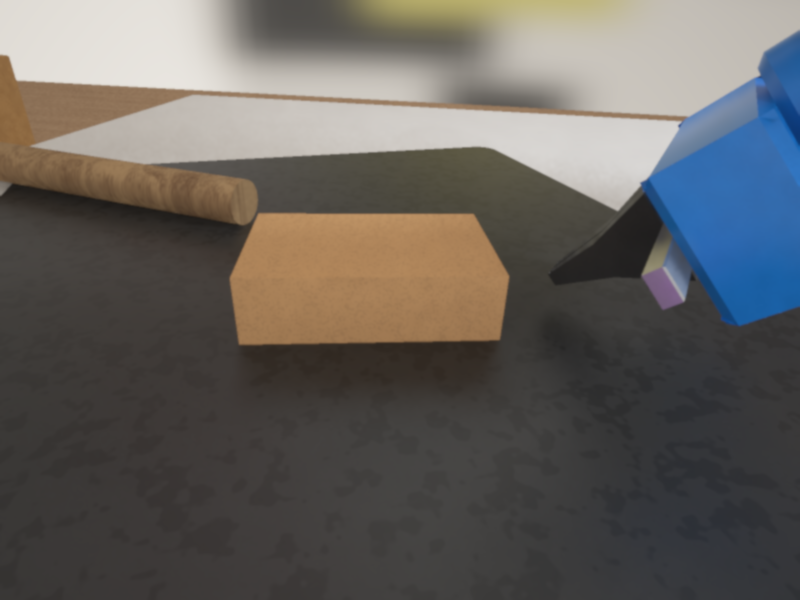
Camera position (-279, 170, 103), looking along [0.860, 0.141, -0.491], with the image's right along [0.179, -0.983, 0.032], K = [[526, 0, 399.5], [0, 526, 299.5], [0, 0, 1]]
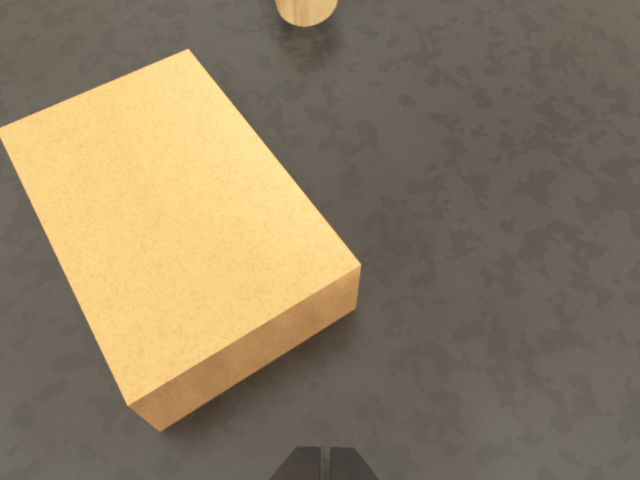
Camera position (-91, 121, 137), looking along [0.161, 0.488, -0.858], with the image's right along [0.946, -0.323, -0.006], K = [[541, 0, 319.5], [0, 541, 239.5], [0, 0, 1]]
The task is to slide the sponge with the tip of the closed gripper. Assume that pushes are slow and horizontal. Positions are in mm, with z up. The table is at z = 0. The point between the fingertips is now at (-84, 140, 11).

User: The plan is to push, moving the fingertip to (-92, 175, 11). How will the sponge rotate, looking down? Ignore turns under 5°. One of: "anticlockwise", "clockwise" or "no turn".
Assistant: no turn
